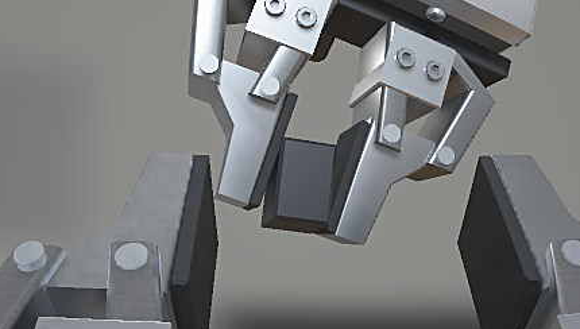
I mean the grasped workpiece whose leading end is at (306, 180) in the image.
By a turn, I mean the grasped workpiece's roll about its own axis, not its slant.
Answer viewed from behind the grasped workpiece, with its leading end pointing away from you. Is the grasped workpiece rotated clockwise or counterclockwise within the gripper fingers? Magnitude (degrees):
11.7° clockwise
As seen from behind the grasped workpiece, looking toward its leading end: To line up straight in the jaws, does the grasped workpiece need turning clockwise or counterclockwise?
Counterclockwise
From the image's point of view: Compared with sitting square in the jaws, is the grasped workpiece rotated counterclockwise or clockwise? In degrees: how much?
11.7° counterclockwise
